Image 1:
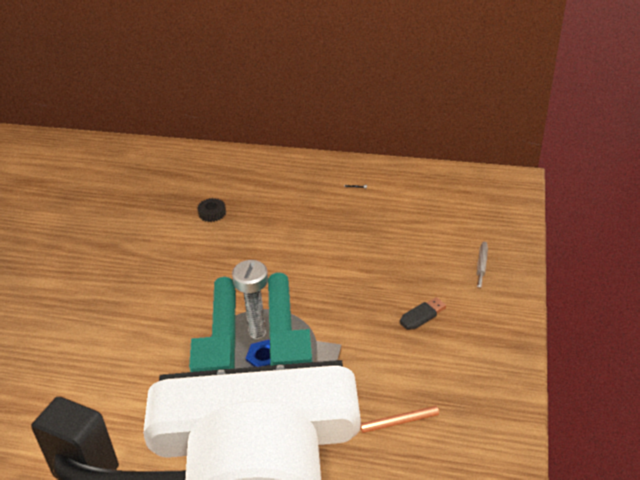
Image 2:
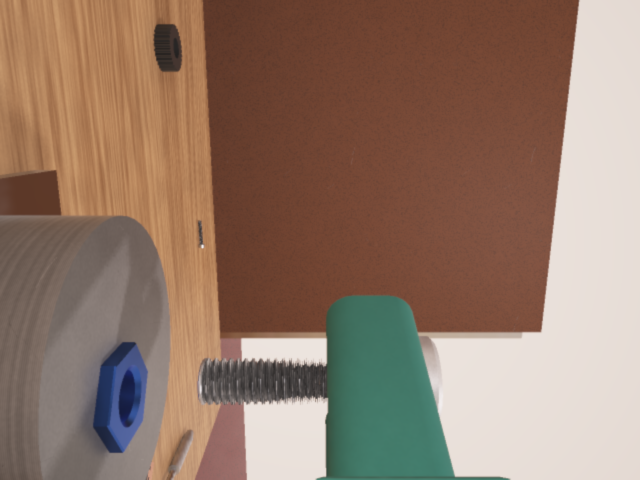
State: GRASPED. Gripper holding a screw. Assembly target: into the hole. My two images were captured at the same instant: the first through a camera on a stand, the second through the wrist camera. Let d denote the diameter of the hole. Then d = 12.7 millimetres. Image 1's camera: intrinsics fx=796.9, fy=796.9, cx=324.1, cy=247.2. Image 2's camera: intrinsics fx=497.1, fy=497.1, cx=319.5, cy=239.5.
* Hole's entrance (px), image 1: x=263, y=352

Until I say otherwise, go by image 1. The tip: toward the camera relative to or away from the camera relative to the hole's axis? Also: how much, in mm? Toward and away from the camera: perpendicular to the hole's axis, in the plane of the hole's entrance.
2.5 mm away

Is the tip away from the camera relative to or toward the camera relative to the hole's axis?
Away
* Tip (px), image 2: x=202, y=381
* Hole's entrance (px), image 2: x=130, y=395
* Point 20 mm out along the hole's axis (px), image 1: x=261, y=333
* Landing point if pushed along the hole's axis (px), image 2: x=131, y=381
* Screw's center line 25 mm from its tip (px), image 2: x=300, y=381
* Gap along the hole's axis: 18.2 mm
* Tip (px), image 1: x=257, y=333
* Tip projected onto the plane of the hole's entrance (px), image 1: x=259, y=350
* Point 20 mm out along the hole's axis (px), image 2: x=209, y=395

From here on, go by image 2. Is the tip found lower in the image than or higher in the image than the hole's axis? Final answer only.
Higher
